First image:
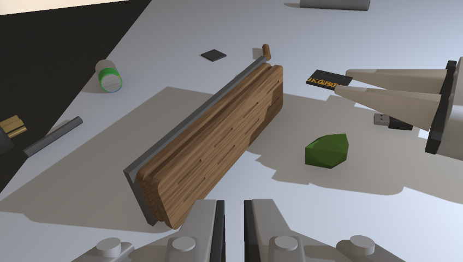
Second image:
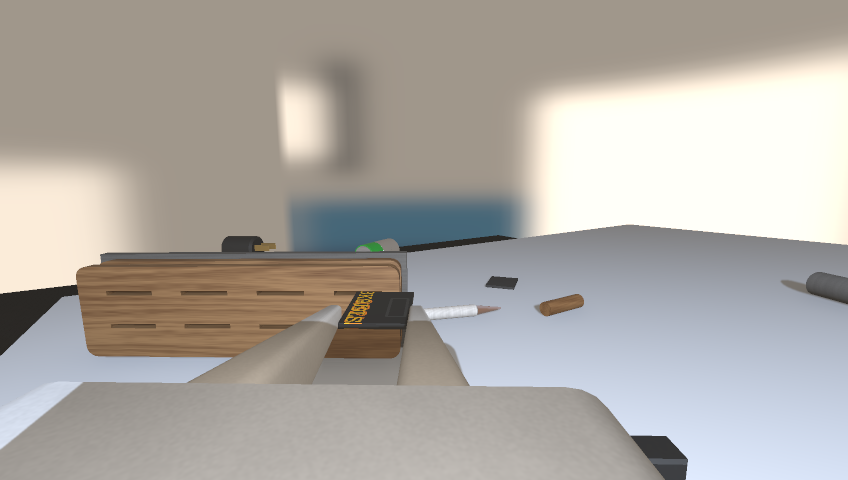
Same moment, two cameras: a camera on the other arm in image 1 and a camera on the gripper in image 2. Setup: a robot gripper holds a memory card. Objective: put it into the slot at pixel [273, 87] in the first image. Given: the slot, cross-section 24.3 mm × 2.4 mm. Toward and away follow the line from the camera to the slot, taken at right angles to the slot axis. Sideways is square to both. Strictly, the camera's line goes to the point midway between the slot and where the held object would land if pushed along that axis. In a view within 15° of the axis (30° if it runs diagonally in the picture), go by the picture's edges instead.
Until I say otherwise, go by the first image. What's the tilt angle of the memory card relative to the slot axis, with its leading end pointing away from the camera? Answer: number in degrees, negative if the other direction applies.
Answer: 0
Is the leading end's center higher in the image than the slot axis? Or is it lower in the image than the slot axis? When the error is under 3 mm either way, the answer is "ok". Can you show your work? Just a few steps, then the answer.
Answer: Leading end at (311, 76), slot at (273, 87)
Gap along the axis ≈ 28.9 mm
Pushed straight in, it lands at (281, 70)
Its miss has a component of 18.1 px toward the top of the picture
Scale that way ≈ 1.11 px/mm
Offset = 18.1 / 1.11 = 16.3 mm
Answer: higher
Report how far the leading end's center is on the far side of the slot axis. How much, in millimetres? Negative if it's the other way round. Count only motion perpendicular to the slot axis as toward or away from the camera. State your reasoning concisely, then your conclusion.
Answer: The first image: leading end at (311, 76), slot at (273, 87)
The second image: leading end at (385, 294), slot at (358, 293)
Let g be the gap along the axis, d the offset away from the first image's camera, and s the offset downward in the first image
s ≈ -16.3 mm
In the first image it looks 30.2 mm out along the axis: 0.91 g + 0.4 d + 0.01 s = 30.2
In the second image it looks 10.0 mm across the axis (right is positive): 1.0 d - 0.01 s = 10.0
Solving: g = 29.0 mm, d = 9.8 mm
Answer: +9.8
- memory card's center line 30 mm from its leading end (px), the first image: (345, 84)
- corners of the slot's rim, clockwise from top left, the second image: (333, 291), (382, 291), (382, 295), (334, 295)
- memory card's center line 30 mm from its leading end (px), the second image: (374, 324)
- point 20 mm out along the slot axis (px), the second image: (350, 306)
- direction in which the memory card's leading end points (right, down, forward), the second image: [0.06, -0.20, 0.98]
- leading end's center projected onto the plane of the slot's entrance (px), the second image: (391, 276)
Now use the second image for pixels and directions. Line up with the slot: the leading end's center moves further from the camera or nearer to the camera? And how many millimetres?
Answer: further, 15.3 mm
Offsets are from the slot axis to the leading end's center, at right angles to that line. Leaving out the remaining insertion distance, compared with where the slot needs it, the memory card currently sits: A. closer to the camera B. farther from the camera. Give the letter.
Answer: A
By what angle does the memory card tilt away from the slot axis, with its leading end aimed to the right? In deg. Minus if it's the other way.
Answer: 0
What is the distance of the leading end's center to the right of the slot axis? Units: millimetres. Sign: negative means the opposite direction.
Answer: +11.3
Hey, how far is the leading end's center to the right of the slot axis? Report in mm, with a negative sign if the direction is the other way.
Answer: +11.3
